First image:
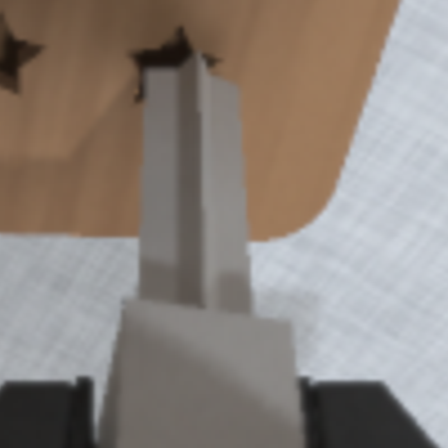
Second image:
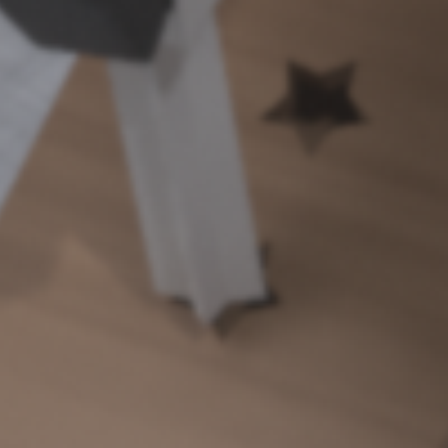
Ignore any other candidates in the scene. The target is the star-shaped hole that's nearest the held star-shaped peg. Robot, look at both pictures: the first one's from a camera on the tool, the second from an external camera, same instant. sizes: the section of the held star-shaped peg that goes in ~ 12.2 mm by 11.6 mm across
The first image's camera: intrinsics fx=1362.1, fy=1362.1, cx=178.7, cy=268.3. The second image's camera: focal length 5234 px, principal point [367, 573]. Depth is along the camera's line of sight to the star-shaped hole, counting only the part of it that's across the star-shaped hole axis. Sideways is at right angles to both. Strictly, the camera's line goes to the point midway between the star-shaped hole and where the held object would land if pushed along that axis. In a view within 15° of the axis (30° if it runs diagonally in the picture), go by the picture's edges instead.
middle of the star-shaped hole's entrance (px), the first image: [171, 70]
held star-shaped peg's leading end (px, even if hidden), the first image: [189, 88]
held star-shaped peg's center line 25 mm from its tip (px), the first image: [190, 199]
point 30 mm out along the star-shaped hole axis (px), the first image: [222, 209]
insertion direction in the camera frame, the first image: [-0.20, -0.65, 0.74]
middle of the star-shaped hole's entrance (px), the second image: [228, 285]
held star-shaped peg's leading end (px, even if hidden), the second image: [213, 281]
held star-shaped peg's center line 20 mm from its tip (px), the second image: [192, 171]
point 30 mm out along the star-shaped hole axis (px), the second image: [167, 166]
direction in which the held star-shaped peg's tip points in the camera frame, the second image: [0.09, 0.53, 0.84]
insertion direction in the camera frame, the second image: [0.19, 0.36, 0.91]
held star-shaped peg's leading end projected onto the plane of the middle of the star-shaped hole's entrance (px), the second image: [222, 297]
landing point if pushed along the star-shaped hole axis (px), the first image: [182, 71]
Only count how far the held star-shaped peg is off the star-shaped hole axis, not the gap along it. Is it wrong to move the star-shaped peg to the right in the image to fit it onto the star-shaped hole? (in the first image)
Yes
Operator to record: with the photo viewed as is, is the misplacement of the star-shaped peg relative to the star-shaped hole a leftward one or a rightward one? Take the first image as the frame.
Rightward
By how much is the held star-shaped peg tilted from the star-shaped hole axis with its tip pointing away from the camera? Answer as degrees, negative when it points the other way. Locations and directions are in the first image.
6
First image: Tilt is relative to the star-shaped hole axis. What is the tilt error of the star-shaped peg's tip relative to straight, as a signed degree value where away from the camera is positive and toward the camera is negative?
+6°
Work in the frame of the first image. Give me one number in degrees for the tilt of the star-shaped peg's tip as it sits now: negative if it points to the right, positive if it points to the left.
-10°
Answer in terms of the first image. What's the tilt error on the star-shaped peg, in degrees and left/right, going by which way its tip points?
10° right
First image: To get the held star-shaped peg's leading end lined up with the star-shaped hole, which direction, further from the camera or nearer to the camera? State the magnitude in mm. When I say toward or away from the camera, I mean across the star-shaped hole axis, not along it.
1 mm nearer
